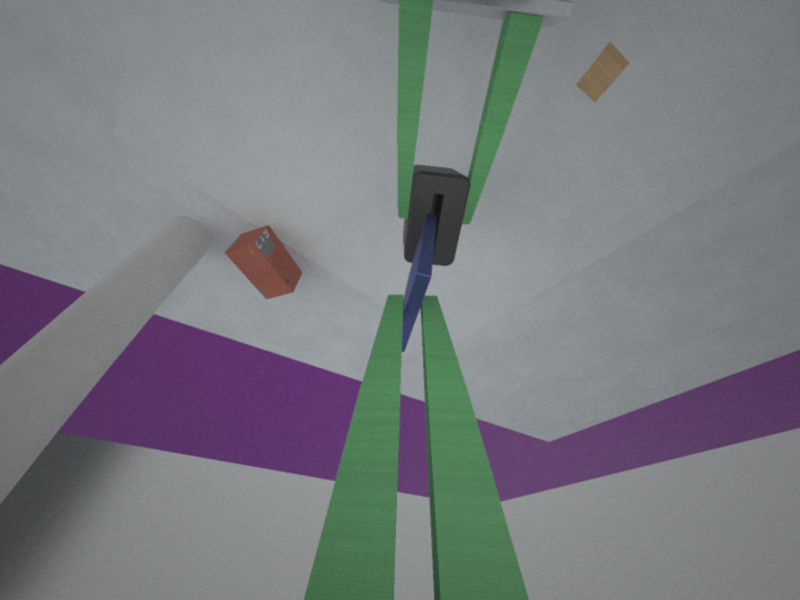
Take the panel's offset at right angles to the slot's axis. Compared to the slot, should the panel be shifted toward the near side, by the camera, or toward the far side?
Toward the near side, 6 mm.

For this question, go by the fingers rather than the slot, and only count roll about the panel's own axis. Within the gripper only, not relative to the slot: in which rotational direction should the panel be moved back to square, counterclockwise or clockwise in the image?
Counterclockwise

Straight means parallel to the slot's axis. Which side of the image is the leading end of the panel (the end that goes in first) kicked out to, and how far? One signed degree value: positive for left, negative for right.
-9°

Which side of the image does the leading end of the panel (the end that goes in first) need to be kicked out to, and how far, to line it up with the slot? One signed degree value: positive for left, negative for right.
9°

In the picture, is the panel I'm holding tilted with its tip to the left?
No

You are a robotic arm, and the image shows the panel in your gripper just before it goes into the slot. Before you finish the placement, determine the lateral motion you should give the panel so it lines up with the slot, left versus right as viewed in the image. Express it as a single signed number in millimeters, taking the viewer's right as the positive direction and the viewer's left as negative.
+11 mm

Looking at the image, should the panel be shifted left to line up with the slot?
No

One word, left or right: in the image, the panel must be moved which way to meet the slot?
right

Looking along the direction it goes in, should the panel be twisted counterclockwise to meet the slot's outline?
Yes.

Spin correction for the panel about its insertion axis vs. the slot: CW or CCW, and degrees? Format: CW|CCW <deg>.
CCW 8

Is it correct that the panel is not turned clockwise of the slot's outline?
No
